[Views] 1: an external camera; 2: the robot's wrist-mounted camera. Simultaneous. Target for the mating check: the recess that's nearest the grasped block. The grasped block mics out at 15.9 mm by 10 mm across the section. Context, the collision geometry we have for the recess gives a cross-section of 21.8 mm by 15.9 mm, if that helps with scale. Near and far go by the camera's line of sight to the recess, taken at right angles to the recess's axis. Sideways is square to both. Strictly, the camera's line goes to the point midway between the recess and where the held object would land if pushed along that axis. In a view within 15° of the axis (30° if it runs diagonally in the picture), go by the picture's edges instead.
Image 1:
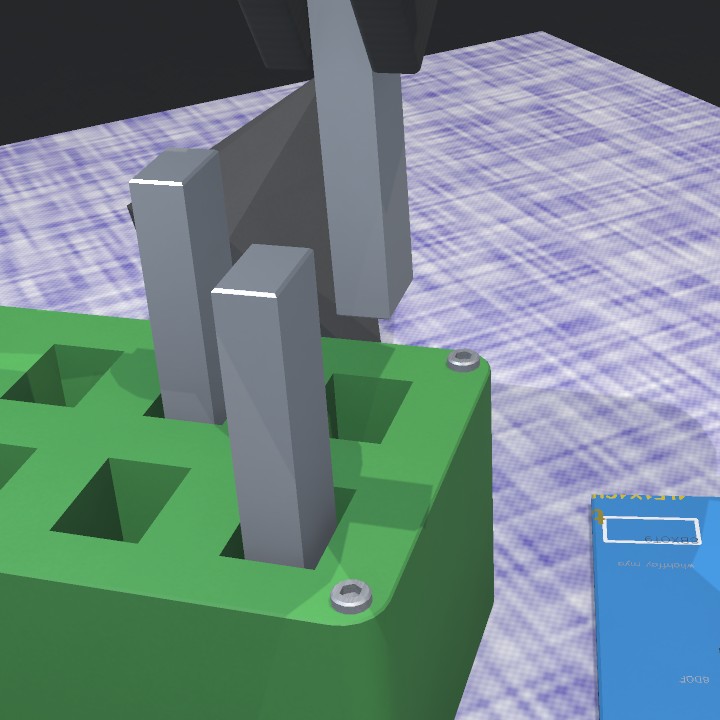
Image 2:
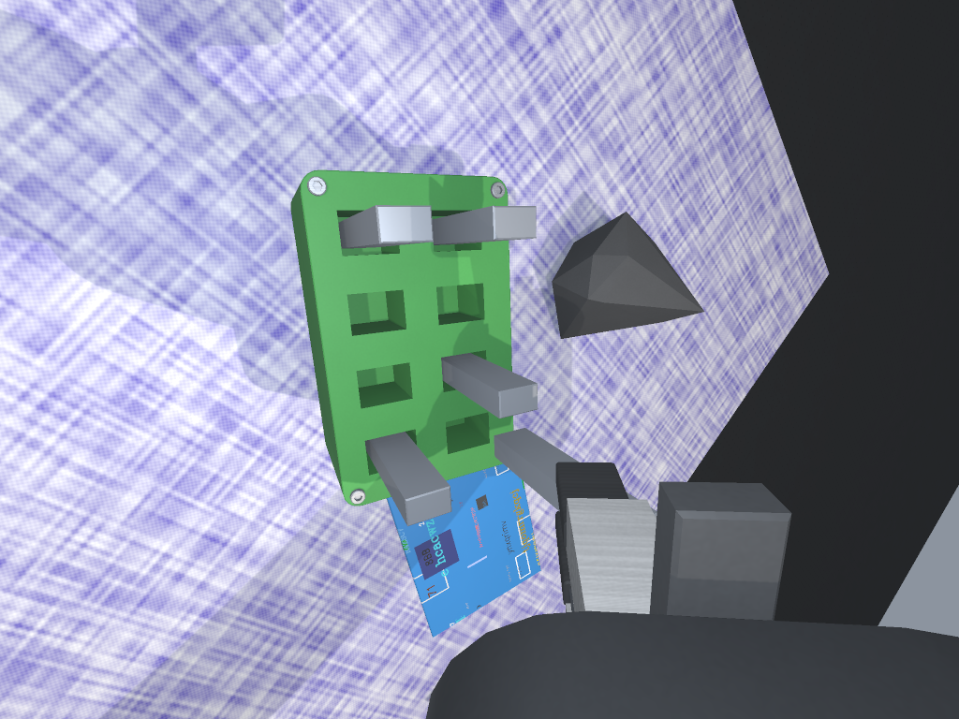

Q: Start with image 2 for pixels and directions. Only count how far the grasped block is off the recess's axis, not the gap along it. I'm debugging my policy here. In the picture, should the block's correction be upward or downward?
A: Downward
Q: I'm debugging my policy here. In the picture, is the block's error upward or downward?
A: Upward
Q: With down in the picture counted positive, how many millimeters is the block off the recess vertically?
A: -8.4 mm
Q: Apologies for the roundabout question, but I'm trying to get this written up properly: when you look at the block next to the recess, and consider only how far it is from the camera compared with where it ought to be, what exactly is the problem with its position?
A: It's too far from the camera
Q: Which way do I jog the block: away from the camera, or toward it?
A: toward
